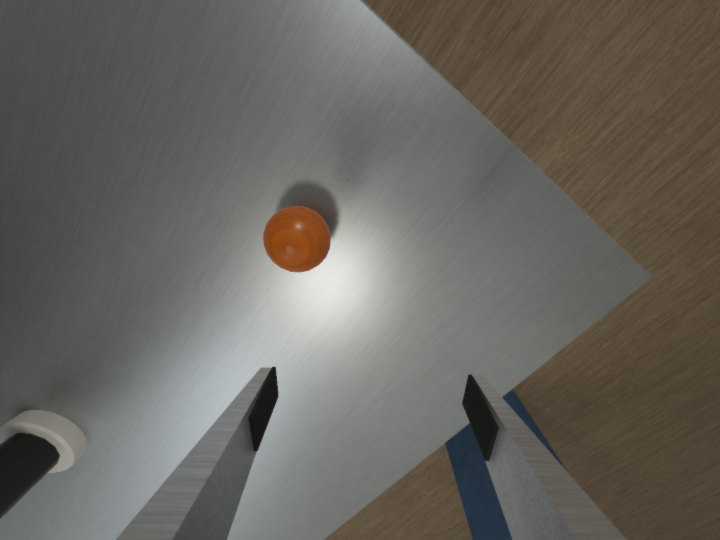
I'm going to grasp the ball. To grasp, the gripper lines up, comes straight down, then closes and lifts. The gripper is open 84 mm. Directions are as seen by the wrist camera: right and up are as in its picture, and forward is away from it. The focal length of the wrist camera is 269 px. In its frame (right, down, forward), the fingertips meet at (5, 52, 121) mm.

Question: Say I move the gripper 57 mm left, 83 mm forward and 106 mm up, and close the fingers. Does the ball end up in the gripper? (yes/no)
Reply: no
